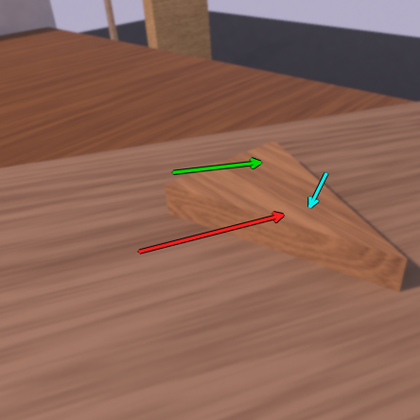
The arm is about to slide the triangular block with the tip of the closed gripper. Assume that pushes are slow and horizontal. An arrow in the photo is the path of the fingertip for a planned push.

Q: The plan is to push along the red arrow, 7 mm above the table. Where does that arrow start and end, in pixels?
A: From (139, 251) to (282, 215)

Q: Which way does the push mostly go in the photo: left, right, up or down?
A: right

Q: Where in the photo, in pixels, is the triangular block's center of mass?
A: (271, 201)

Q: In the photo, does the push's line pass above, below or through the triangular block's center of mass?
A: Below it

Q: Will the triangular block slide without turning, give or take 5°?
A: No
